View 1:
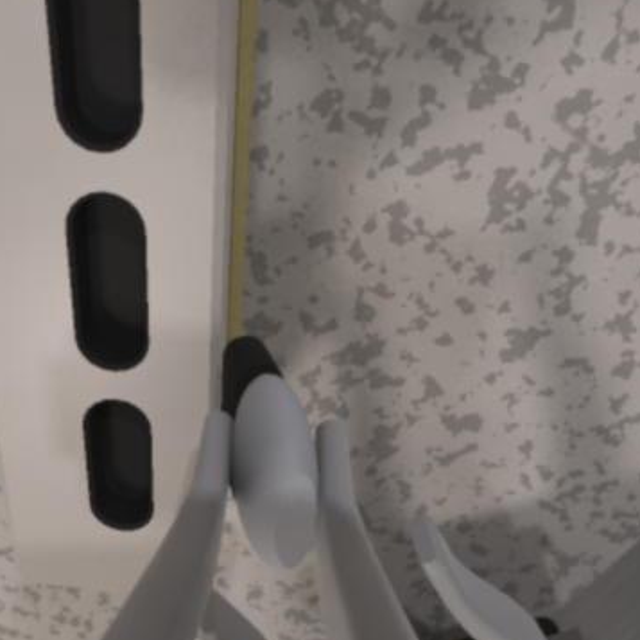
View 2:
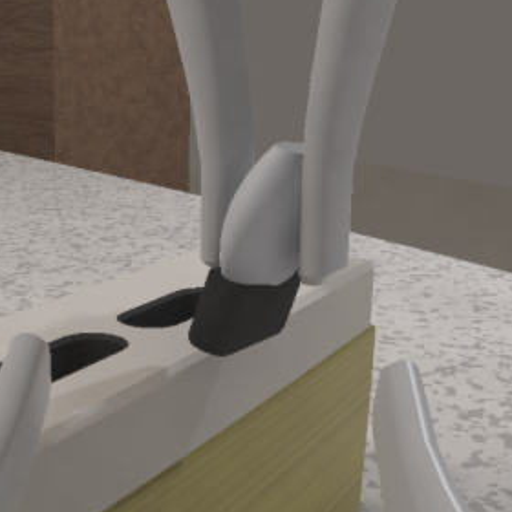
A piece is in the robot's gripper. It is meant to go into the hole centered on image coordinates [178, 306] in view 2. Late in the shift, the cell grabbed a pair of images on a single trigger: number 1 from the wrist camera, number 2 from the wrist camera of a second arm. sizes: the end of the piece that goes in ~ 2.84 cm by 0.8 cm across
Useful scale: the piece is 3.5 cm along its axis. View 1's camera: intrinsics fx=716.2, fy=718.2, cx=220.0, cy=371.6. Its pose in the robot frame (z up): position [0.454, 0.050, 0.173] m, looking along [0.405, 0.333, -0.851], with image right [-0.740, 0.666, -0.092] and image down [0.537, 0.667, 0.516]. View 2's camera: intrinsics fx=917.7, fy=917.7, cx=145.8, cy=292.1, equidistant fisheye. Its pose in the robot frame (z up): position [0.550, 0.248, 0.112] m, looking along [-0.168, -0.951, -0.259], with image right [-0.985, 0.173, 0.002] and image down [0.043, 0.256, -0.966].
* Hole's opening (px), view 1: (108, 288)
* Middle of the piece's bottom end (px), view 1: (241, 403)
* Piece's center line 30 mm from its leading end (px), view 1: (286, 502)
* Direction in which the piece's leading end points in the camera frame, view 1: [-0.20, -0.45, 0.87]
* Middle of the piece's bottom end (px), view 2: (237, 334)
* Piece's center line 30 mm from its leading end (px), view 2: (292, 175)
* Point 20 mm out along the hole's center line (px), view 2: (179, 211)
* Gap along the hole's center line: 3.3 mm
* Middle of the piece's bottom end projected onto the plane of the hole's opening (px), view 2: (236, 352)
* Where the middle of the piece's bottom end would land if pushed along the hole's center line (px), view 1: (242, 393)
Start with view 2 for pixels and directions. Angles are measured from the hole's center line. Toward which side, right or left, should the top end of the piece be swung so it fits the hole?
left
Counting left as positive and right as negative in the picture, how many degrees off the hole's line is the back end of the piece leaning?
-16.5°
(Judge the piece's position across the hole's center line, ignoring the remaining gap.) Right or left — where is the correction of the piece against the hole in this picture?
Left
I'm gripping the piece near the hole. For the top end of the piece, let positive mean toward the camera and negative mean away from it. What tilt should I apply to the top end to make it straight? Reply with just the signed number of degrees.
-4.5
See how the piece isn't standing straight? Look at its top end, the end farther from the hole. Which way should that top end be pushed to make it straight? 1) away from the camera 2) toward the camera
1
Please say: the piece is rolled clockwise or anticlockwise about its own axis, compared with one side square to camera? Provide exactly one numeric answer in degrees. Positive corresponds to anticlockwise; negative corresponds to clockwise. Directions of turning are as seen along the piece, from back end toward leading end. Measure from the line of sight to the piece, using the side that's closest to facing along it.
-21.8
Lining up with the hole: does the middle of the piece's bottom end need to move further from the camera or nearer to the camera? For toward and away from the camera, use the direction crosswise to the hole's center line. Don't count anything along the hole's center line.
Further
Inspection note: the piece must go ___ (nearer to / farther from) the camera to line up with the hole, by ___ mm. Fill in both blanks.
Farther from, 29.3 mm
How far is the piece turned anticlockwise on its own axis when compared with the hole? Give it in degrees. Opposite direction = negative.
0.0
